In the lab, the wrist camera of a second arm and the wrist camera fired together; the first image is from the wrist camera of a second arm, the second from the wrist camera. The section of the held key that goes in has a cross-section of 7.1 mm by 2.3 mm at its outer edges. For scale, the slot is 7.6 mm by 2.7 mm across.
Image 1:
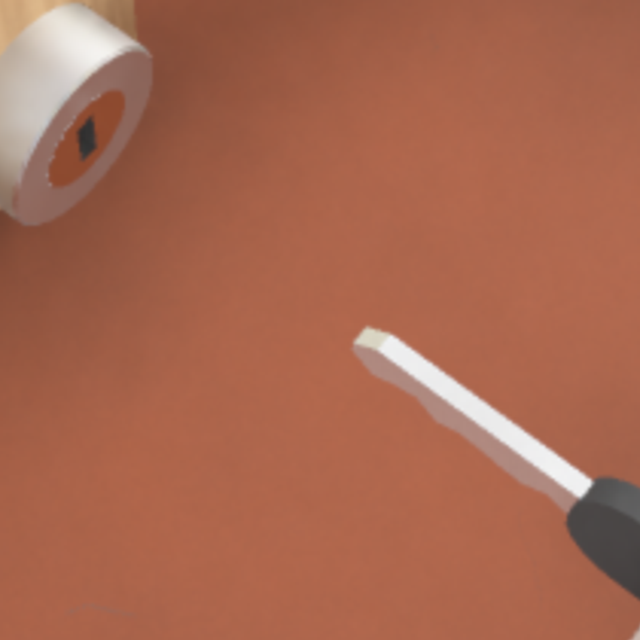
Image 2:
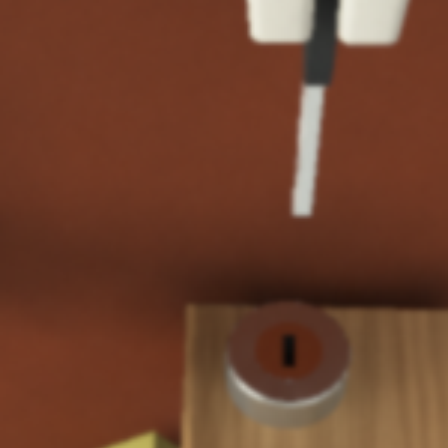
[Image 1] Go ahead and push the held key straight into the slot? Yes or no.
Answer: Yes. It's lined up and straight, so guide it straight in.
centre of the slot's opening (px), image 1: (86, 138)
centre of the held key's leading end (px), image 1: (359, 338)
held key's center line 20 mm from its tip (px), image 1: (510, 449)
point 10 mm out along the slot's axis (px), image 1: (155, 189)
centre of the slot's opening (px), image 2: (288, 351)
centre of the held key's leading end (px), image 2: (301, 210)
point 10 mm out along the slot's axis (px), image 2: (291, 319)
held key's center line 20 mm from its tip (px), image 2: (310, 111)
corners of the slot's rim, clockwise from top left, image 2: (281, 334), (295, 334), (295, 367), (281, 367)
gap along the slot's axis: 38.4 mm
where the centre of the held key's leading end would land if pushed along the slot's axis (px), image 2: (288, 350)
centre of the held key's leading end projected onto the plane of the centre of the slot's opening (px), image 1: (86, 139)
